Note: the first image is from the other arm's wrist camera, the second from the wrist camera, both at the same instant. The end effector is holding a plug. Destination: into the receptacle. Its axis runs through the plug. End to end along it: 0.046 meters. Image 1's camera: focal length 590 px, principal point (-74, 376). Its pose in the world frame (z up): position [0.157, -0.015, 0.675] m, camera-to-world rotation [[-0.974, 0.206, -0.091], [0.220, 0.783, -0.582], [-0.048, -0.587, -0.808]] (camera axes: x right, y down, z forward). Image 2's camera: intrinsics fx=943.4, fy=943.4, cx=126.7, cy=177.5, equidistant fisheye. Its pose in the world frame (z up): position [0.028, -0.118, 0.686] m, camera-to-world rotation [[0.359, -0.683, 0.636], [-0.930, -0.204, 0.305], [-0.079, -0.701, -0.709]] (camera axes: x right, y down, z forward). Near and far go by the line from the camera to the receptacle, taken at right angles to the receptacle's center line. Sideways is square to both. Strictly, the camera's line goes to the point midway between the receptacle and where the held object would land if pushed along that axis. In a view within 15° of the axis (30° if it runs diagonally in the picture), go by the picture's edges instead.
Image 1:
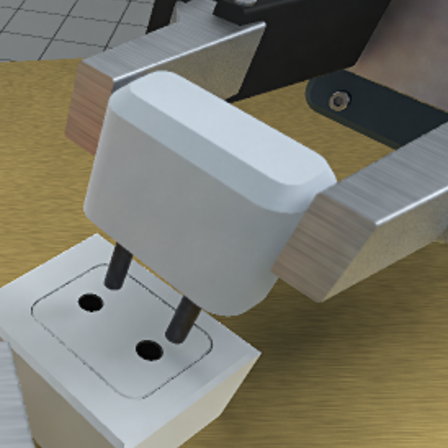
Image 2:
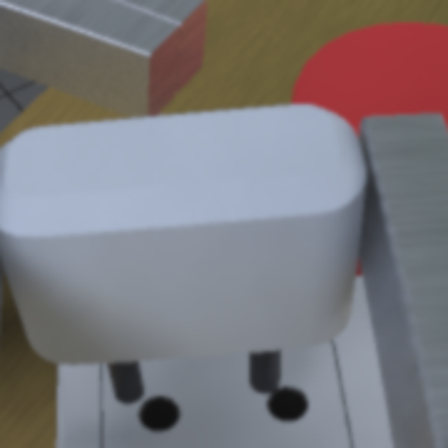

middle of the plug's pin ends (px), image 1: (142, 310)
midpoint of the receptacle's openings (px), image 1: (119, 325)
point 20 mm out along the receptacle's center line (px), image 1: (139, 264)
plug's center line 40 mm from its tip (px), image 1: (207, 156)
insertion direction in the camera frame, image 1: [0.05, 0.59, 0.81]
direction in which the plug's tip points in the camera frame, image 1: [0.03, 0.56, 0.83]
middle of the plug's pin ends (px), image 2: (197, 388)
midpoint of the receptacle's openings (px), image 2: (223, 409)
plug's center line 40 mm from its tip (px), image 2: (175, 191)
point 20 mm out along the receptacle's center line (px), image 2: (224, 331)
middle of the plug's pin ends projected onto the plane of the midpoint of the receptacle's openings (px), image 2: (198, 417)
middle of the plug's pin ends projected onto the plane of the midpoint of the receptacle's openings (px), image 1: (134, 333)

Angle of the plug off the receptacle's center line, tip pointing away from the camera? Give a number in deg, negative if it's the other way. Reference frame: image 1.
1

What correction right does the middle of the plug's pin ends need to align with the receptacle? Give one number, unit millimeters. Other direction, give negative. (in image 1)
-3.8

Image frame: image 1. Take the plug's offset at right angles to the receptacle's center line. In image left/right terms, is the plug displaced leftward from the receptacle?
No

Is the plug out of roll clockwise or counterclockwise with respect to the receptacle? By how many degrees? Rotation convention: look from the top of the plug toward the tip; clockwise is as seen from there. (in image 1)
clockwise, 1 degree

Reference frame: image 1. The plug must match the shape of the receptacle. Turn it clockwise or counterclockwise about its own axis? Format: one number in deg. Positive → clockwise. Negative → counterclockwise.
-1

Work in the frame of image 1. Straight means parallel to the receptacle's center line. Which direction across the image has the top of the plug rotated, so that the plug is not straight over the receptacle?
Right

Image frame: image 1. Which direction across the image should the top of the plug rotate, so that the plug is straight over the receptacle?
Left

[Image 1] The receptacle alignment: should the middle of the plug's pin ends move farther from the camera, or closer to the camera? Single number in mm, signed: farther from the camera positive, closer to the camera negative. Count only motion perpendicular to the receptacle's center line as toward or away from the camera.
1.0

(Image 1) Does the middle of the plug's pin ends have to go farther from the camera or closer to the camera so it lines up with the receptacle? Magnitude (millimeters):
farther, 1.0 mm
